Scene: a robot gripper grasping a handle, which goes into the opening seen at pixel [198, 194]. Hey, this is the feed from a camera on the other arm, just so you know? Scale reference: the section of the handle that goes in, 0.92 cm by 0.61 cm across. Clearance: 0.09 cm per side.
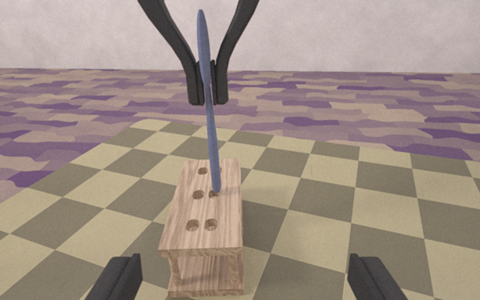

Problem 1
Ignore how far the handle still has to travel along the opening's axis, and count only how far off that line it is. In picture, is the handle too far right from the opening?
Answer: Yes
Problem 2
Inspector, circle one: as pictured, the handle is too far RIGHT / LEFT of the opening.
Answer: Right
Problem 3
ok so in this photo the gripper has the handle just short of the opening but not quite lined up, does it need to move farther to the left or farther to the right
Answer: farther to the left
